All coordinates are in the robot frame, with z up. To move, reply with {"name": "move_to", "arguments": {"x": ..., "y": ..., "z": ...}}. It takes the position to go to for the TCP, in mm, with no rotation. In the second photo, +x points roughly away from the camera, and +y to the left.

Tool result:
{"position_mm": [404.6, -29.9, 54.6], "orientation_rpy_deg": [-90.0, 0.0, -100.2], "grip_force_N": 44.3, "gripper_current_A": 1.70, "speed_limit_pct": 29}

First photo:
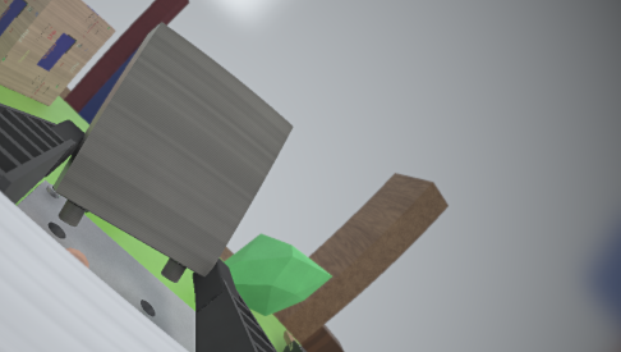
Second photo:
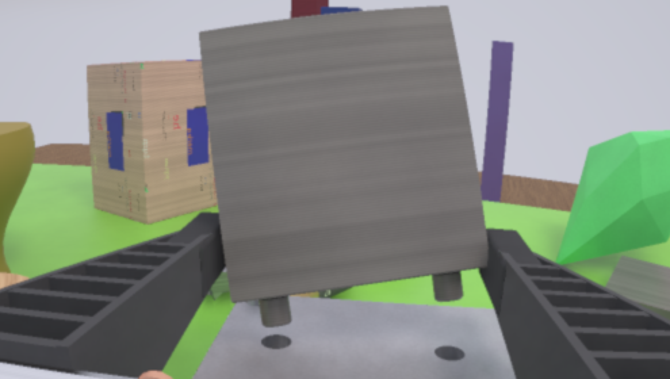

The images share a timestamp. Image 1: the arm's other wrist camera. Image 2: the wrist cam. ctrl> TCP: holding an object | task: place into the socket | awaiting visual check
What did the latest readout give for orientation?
[-90.0, 0.0, -100.2]
